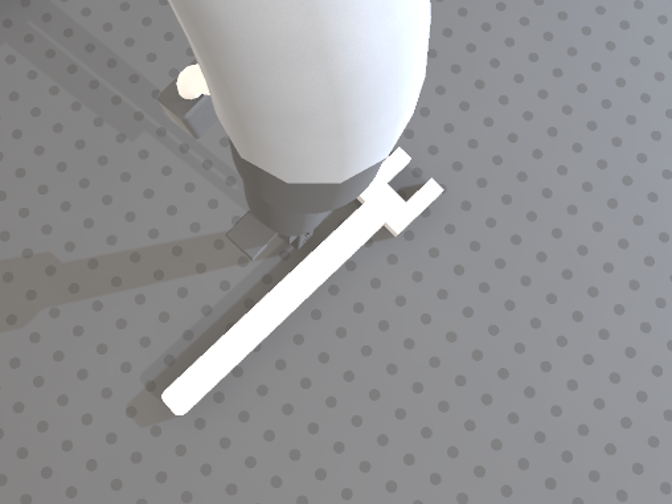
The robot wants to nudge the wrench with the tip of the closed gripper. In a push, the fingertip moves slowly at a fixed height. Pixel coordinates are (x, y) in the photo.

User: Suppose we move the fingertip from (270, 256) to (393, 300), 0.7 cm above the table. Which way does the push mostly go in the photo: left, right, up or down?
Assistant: right

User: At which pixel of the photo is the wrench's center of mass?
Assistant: (311, 273)

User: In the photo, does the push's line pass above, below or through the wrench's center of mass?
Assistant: Through it

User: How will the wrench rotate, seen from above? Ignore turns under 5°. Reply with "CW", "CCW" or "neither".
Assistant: neither
